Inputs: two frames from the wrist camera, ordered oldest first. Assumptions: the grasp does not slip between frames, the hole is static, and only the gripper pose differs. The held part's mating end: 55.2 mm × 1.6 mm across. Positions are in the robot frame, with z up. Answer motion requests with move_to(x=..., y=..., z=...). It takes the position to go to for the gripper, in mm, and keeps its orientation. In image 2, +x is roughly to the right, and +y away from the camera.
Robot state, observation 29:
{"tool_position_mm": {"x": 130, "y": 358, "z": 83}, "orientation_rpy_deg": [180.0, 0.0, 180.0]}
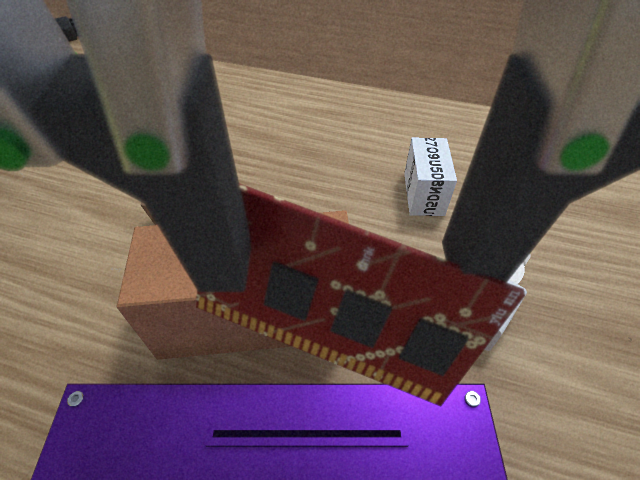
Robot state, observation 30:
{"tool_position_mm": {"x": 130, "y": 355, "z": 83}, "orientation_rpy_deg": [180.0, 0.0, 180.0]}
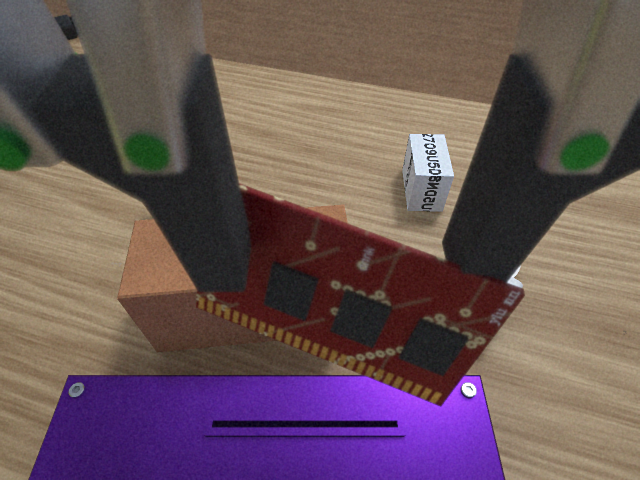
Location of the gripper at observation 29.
{"x": 130, "y": 358, "z": 83}

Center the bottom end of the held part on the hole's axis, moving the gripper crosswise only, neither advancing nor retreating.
move_to(x=126, y=354, z=83)
